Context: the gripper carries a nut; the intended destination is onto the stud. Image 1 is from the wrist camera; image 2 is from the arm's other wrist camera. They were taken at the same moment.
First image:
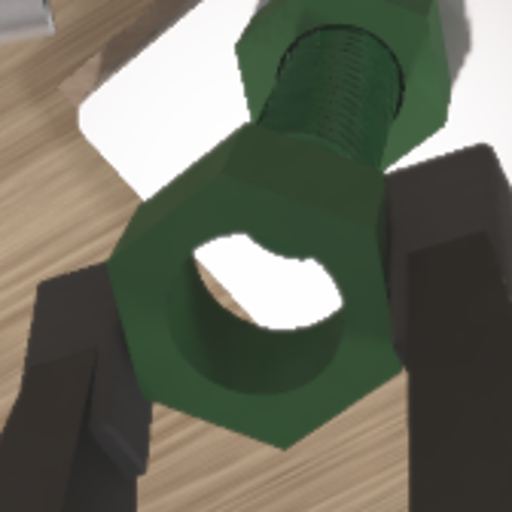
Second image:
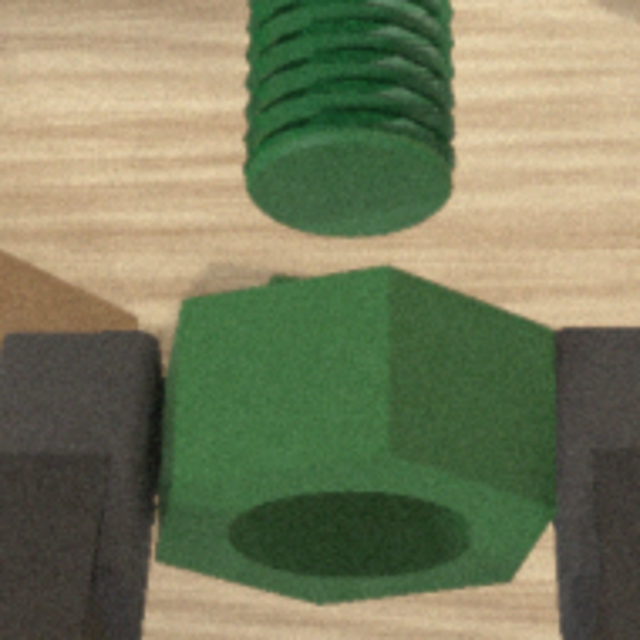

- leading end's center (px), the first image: (276, 254)
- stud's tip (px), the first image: (297, 199)
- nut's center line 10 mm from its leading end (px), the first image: (260, 299)
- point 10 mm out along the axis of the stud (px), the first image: (283, 238)
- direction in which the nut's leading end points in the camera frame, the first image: [0.15, -0.41, 0.90]
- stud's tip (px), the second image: (349, 192)
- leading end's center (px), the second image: (352, 356)
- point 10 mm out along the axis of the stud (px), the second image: (349, 314)
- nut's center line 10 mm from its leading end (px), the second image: (351, 487)
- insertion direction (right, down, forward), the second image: [0.00, -0.90, 0.43]
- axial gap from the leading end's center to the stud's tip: 13.4 mm
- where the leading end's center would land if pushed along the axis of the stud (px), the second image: (352, 191)
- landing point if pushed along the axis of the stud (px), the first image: (296, 201)
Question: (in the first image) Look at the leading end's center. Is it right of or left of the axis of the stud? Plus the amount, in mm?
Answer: 0.1 mm left
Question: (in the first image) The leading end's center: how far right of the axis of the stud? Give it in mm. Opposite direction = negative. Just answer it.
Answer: -0.1
